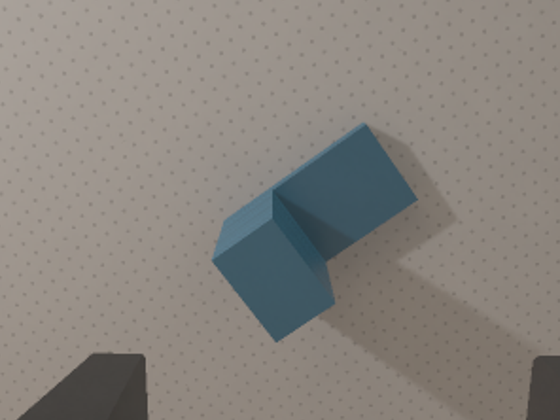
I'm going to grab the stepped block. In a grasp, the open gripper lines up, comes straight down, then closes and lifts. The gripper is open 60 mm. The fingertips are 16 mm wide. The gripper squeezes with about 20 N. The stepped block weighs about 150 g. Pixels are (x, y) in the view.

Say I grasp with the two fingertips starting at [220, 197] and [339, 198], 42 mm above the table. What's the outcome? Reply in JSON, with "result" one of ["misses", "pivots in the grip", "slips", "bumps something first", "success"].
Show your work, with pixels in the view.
Way in: clear.
The fingers overlap it by 29 mm from their tips.
They meet a corner or a slope.
That's too steep for friction to hold.
Answer: {"result": "slips"}
